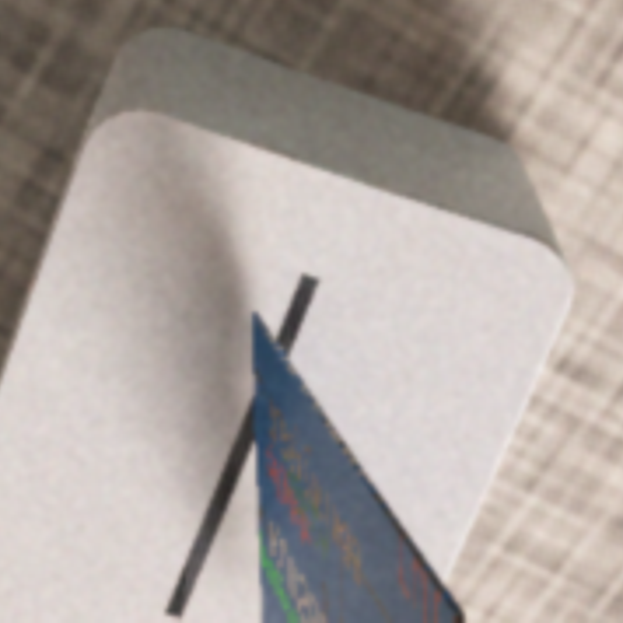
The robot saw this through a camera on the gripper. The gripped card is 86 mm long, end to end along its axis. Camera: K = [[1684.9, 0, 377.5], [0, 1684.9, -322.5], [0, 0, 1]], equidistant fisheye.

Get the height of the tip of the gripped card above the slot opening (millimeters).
3.6 mm
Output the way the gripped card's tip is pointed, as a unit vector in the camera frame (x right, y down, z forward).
[-0.26, 0.07, 0.96]
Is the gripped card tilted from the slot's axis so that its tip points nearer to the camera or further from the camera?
further
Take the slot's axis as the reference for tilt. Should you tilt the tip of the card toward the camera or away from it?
toward
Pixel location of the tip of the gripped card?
[260, 503]
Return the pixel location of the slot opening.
[238, 455]
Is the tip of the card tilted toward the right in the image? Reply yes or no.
no
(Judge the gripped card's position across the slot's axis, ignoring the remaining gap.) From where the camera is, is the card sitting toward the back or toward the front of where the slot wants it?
back
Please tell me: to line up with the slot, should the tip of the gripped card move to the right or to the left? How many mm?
left, 3.0 mm
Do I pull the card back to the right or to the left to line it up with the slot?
left
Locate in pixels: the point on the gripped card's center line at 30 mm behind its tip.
[311, 603]
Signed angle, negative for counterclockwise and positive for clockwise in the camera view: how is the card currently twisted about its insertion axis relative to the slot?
-20.4°
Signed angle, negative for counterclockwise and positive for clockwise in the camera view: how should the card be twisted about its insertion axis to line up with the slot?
20.4°
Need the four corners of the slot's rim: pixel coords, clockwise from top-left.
[301, 272], [320, 278], [181, 619], [163, 614]
